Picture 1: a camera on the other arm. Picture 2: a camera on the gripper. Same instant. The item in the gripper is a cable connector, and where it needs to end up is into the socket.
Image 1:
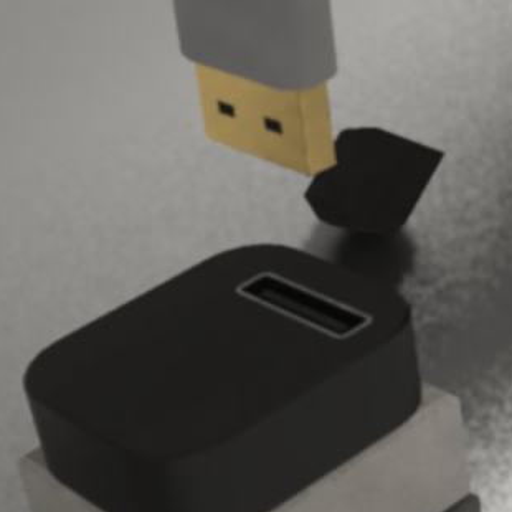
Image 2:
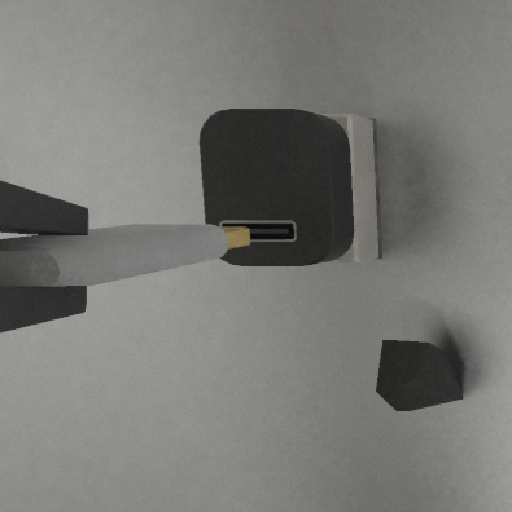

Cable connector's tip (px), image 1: (269, 151)
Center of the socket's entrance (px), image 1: (302, 304)
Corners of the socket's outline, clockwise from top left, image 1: (238, 289), (265, 274), (369, 319), (341, 336)
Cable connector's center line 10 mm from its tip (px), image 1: (258, 73)
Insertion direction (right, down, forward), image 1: [0.16, 0.82, 0.54]
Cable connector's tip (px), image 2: (210, 236)
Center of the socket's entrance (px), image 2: (258, 231)
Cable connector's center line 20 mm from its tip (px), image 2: (146, 246)
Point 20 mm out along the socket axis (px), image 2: (210, 235)
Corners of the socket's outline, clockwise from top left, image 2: (221, 222), (293, 222), (294, 239), (222, 239)
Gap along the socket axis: 2.15 cm
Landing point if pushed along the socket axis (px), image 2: (261, 231)
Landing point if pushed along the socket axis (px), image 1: (297, 302)

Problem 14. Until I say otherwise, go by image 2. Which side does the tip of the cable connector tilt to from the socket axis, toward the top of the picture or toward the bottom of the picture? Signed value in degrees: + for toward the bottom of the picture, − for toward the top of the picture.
-3

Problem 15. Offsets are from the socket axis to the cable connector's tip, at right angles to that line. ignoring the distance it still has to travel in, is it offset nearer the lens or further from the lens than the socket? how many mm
nearer the lens, 1.0 mm

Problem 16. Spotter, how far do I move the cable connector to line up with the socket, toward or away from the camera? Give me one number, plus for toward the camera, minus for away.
-1.0 mm

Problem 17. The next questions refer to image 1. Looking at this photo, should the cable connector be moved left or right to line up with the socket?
It should be moved right.

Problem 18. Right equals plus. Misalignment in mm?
-0.6 mm

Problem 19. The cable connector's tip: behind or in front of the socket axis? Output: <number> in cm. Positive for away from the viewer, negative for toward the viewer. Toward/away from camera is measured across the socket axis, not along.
0.08
